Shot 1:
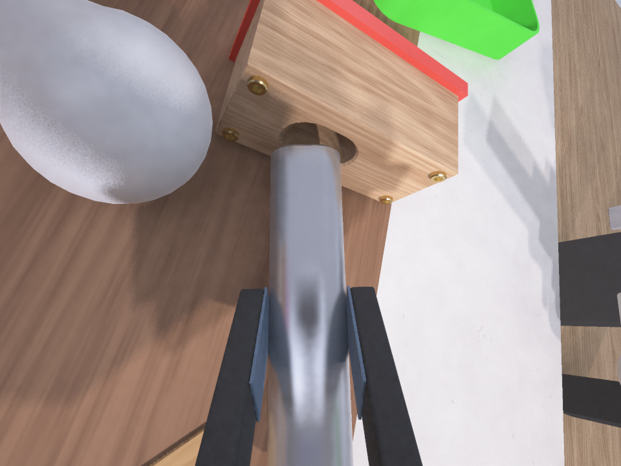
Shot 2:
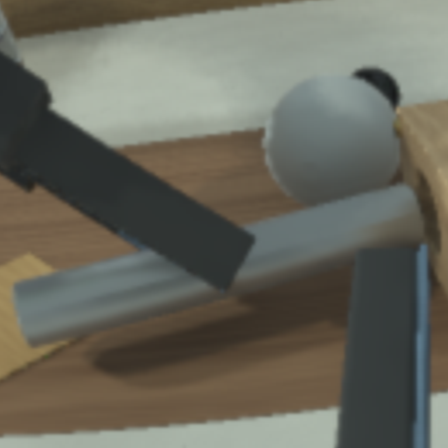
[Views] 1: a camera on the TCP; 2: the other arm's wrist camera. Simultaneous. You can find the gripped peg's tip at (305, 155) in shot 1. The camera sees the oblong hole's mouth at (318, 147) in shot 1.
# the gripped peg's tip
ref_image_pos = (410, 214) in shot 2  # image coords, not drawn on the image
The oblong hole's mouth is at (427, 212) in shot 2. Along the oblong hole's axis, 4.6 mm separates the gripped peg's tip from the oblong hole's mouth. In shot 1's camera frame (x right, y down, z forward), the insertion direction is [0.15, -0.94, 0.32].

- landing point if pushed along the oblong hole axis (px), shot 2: (424, 211)
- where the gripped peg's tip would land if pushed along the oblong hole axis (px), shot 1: (307, 145)
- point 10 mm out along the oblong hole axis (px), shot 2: (395, 217)
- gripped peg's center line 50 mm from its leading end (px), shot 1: (307, 282)
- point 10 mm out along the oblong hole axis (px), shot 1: (315, 169)
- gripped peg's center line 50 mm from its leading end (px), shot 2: (257, 256)
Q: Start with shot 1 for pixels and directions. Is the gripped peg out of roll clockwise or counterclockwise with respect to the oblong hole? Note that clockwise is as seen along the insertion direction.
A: counterclockwise
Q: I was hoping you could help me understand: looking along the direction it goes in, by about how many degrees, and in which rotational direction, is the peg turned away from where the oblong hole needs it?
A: 29° counterclockwise
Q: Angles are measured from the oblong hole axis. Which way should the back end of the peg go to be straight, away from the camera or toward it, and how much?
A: Toward the camera, 4 degrees.
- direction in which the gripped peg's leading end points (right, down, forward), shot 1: [-0.02, -0.97, 0.24]
